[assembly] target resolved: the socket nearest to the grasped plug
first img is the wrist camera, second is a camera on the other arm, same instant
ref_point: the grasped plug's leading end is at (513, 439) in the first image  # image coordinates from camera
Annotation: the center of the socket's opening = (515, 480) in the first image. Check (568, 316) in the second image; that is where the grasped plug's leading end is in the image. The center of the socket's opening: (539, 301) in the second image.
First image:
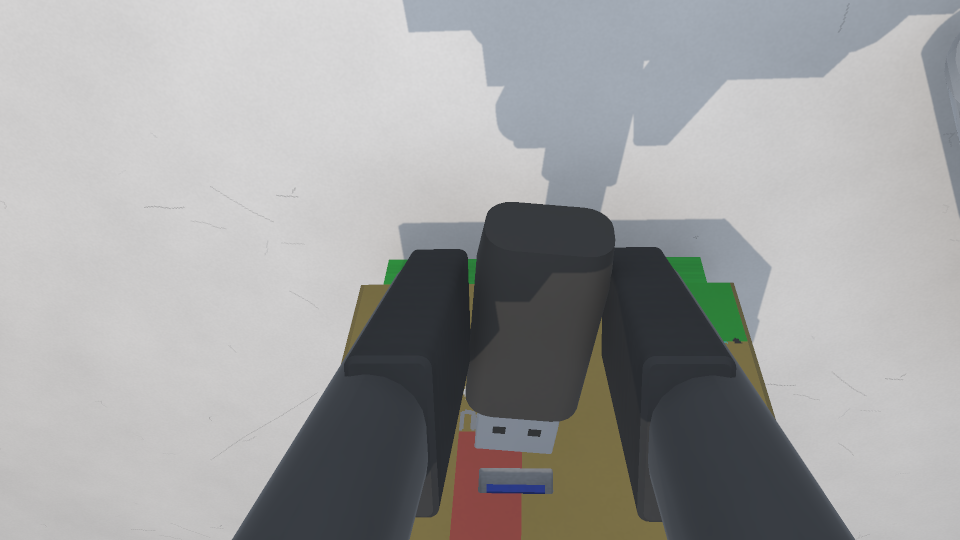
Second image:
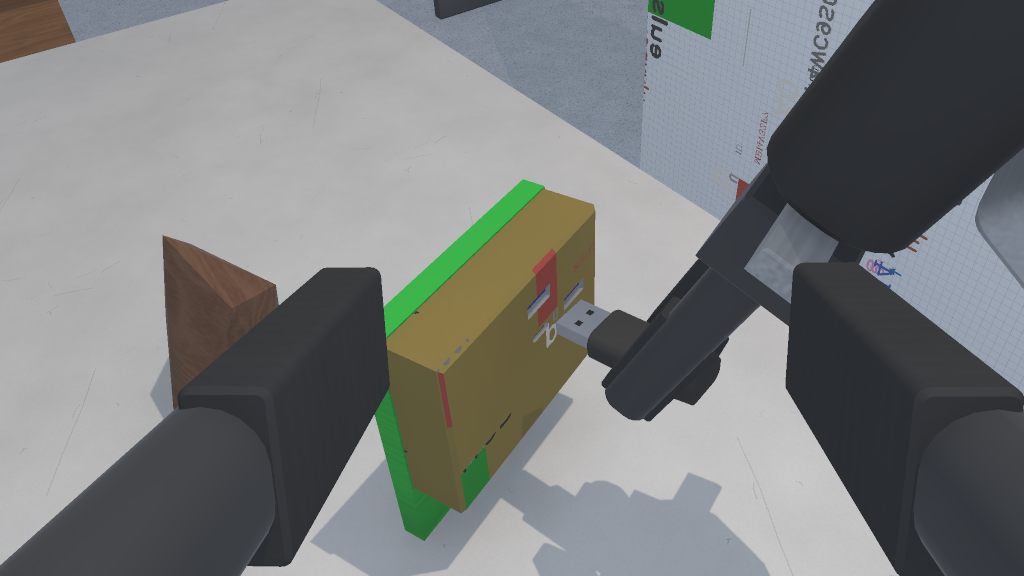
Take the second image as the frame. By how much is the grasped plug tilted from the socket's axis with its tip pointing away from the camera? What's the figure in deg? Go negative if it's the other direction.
6
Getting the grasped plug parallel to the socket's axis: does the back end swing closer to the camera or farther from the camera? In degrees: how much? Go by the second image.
6° farther
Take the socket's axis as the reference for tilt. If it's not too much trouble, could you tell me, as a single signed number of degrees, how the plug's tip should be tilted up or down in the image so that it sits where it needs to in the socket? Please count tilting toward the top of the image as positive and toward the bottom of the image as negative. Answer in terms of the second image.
-4°
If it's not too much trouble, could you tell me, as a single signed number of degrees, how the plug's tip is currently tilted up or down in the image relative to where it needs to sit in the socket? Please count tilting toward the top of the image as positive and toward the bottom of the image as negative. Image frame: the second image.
+4°
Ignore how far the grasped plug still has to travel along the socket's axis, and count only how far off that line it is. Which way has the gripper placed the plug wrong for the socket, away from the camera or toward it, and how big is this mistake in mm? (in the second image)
Away from the camera, 1 mm.
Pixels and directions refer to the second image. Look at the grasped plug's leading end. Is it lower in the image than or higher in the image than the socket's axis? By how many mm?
1 mm lower
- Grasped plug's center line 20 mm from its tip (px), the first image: (527, 359)
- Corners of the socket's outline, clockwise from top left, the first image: (479, 467), (552, 468), (553, 494), (477, 493)
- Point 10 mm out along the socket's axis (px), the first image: (514, 445)
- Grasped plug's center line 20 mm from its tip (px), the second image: (627, 344)
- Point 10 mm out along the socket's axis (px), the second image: (569, 313)
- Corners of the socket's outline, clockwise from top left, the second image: (549, 283), (550, 295), (528, 320), (527, 308)
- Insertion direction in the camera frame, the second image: [-0.84, -0.32, 0.44]
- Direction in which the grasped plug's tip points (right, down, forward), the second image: [-0.77, -0.36, 0.53]
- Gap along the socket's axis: 10 mm
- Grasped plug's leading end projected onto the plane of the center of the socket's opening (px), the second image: (539, 304)
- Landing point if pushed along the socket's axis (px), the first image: (514, 473)
